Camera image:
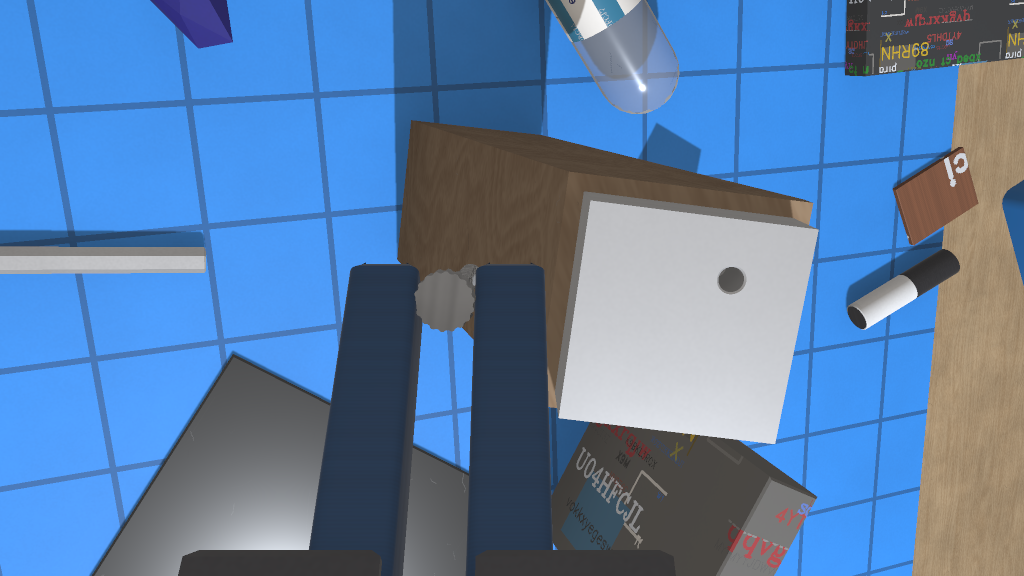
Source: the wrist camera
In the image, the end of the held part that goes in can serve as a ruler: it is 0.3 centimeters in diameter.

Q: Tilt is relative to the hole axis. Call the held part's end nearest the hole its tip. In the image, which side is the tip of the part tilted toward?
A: Right
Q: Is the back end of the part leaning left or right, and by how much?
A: Left, 7°
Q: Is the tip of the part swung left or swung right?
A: It's swung right.
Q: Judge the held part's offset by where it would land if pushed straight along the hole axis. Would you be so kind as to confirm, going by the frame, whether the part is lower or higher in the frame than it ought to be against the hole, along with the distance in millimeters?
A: Higher, 4.7 mm
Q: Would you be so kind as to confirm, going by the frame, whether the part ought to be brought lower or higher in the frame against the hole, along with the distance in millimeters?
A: Lower, 4.7 mm
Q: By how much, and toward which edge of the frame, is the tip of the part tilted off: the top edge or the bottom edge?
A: 2° toward the bottom edge
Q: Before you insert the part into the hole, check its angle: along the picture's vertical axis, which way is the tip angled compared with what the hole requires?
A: Down
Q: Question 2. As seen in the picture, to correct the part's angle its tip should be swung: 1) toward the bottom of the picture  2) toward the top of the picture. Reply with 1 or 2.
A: 2
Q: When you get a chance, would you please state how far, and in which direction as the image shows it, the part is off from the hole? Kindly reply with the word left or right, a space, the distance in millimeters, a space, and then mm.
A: left 40.3 mm
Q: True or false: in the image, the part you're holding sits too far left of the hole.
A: True
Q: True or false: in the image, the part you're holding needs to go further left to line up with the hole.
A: False
